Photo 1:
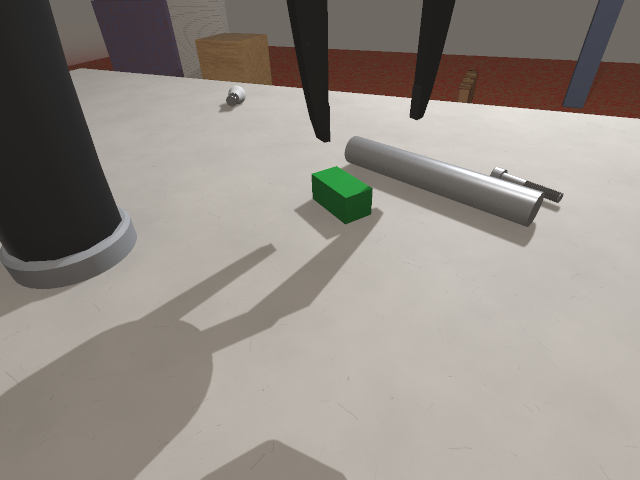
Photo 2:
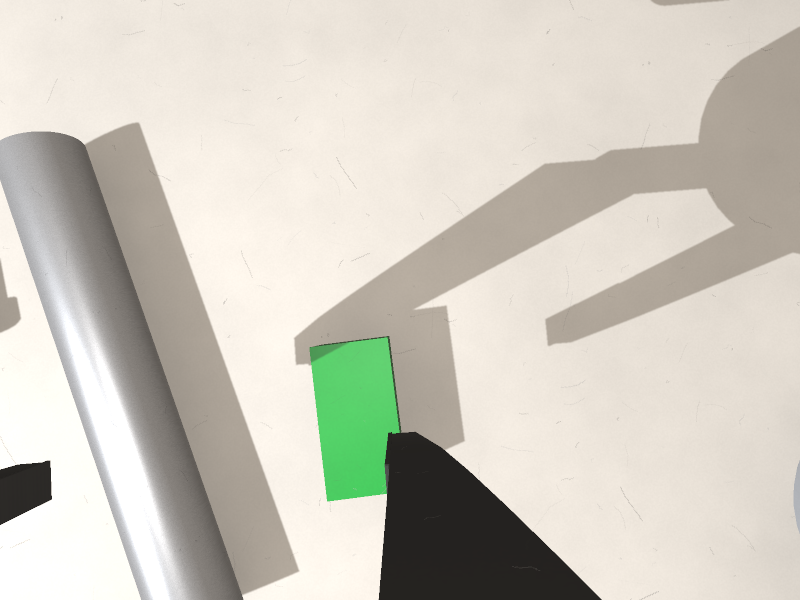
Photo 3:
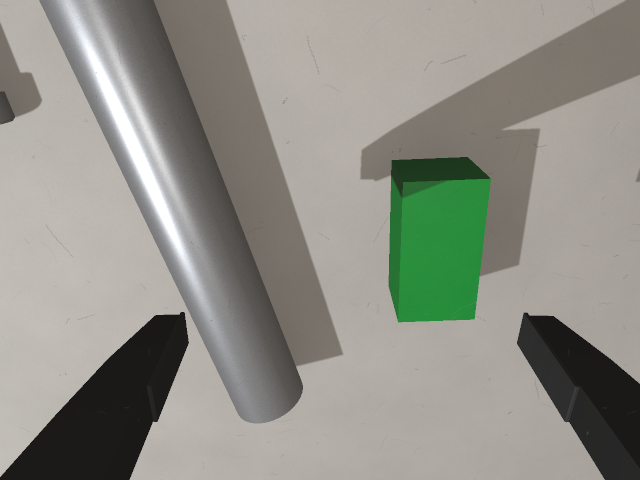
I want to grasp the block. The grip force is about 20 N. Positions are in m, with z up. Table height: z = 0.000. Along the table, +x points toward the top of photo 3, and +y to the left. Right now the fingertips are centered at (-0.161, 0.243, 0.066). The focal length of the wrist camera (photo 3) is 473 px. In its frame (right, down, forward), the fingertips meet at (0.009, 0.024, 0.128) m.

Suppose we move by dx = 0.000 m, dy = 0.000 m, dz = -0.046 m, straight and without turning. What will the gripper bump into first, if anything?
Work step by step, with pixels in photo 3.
Path of the gripper's tip: (353, 327) to (344, 251)
Height above the table: 0.066 m to 0.020 m
After 0.037 m, a finger hits the solid steel rod at (201, 274).
Answer: The solid steel rod
